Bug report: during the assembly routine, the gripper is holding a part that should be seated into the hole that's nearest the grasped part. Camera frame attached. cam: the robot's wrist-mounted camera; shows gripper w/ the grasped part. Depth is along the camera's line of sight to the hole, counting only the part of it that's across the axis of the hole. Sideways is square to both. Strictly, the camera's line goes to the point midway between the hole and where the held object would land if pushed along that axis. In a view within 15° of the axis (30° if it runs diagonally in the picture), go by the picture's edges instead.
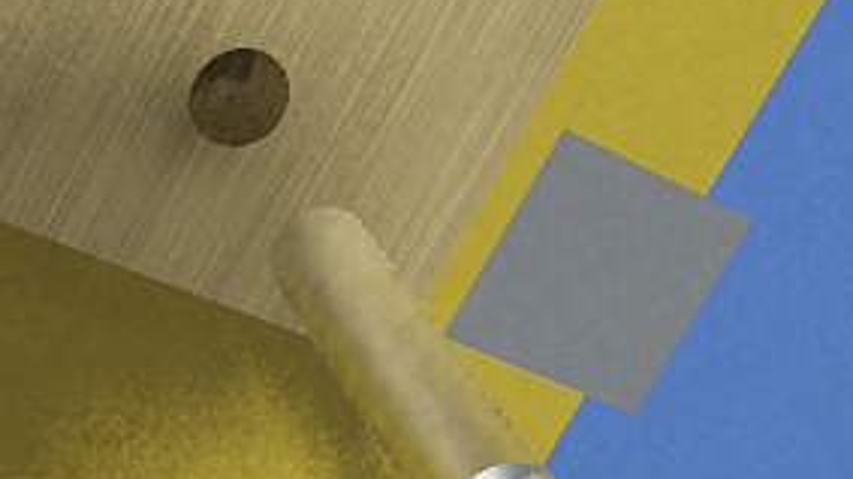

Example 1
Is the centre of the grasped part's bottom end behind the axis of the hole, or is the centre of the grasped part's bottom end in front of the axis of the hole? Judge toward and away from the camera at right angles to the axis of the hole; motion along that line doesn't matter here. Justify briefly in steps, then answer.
Leading end at [317, 250], hole at [239, 97]
Gap along the axis ≈ 10.3 mm
Pushed straight in, it lands at [257, 182]
Its miss has a component of 75.2 px away from the viewer
Scale that way ≈ 14.18 px/mm
Offset = 75.2 / 14.18 = 5.3 mm
Answer: Behind

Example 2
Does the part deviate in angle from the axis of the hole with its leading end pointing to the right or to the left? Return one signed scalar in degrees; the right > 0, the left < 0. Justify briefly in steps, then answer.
Leading end at [317, 250]
20 mm back along its center line: [431, 415]
If it were straight, that would be at [454, 408]
The difference has a component of 21.7 px to the left
At about 18.94 px/mm, that's 21.7 / 18.94 = 1.1 mm
Its rear end leans asin(1.1 / 20) = 3° that way, so its leading end points to the right
Answer: 3
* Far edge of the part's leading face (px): [341, 277]
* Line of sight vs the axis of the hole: 29 degrees
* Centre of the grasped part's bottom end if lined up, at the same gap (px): [299, 163]
